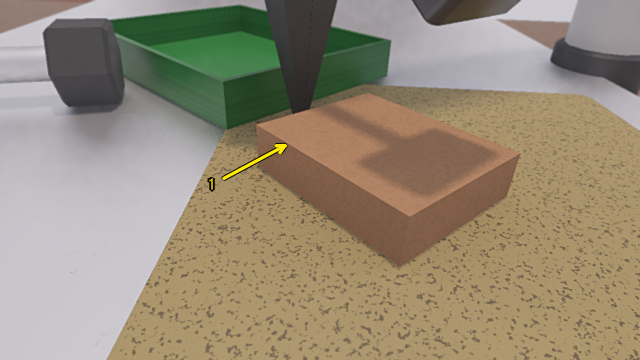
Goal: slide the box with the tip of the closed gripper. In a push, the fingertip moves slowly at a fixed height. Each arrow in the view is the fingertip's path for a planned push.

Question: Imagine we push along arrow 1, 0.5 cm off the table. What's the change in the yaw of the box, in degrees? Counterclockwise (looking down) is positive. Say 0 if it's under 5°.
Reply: -19

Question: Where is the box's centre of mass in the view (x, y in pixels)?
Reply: [380, 159]
